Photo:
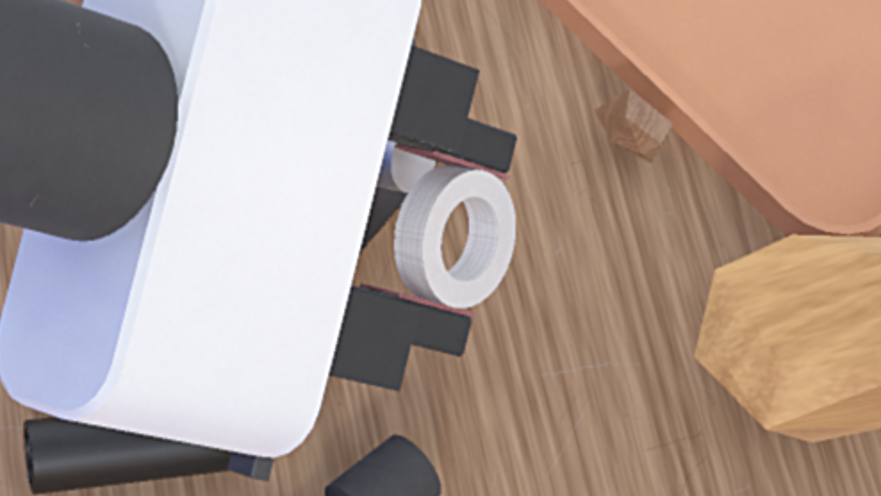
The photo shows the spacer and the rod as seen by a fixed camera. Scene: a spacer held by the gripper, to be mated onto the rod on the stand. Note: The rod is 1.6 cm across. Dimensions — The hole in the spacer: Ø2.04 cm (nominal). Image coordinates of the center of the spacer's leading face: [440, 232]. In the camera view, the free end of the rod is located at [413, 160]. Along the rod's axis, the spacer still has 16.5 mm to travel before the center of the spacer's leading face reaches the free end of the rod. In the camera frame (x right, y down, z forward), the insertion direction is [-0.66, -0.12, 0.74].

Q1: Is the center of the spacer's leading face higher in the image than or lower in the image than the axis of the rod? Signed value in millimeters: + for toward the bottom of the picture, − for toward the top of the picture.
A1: +16

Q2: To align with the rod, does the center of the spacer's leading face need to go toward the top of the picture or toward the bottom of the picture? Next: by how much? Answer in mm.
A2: Up, 16 mm

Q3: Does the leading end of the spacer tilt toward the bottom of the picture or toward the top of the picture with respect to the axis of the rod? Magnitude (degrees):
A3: 0 deg

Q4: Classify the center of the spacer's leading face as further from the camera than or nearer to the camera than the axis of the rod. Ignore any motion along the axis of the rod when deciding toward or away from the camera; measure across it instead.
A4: Nearer

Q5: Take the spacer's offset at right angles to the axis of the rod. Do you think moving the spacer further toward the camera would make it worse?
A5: Yes

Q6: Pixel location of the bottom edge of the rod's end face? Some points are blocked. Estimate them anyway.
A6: [407, 192]

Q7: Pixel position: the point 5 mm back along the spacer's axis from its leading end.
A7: [456, 236]

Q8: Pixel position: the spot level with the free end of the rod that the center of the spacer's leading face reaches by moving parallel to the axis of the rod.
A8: [390, 221]

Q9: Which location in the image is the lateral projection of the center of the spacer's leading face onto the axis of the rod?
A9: [464, 170]
